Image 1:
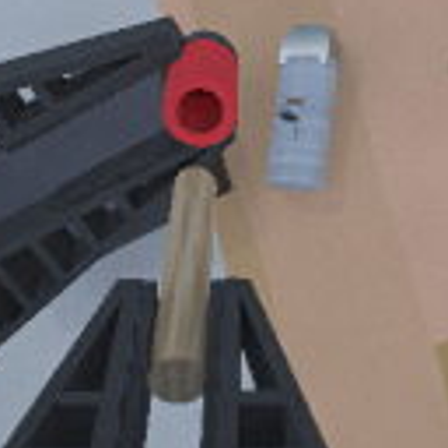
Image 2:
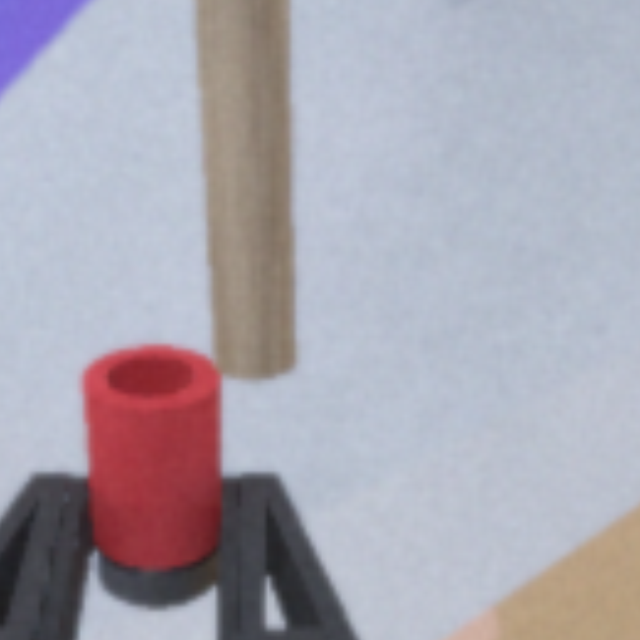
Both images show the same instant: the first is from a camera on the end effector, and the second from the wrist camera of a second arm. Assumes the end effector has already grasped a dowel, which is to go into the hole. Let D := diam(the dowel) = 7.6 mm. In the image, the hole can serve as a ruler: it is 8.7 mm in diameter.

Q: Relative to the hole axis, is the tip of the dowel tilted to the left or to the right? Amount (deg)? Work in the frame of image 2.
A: right, 2 degrees
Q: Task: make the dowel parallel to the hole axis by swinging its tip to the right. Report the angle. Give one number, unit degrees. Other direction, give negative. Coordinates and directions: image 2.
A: -2
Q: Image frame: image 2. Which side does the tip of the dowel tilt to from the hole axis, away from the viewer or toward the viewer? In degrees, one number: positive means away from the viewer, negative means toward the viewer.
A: -2
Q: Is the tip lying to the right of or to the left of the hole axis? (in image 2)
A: right
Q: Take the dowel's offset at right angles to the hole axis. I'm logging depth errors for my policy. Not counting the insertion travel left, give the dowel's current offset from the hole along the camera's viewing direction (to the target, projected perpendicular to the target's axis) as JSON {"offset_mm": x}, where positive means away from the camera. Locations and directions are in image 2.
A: {"offset_mm": -7.4}
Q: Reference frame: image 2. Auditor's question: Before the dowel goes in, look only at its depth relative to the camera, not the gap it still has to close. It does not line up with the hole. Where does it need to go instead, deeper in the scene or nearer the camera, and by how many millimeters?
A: Deeper in the scene, 7.4 mm
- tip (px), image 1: (195, 186)
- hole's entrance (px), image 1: (200, 111)
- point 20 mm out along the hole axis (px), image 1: (194, 163)
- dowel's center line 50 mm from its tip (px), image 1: (180, 350)
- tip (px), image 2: (255, 362)
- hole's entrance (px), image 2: (151, 376)
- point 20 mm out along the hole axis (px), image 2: (142, 177)
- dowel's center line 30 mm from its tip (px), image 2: (242, 20)
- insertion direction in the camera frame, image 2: [0.00, 0.86, 0.52]
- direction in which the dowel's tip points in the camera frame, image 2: [0.03, 0.87, 0.49]
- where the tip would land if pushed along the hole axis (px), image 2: (255, 411)
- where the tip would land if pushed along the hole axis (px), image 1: (196, 173)
